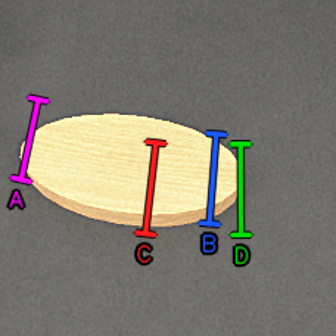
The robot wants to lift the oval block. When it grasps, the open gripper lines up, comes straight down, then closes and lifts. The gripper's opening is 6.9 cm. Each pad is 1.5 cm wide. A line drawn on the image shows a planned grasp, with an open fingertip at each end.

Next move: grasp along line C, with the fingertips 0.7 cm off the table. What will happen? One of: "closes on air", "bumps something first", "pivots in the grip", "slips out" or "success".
bumps something first
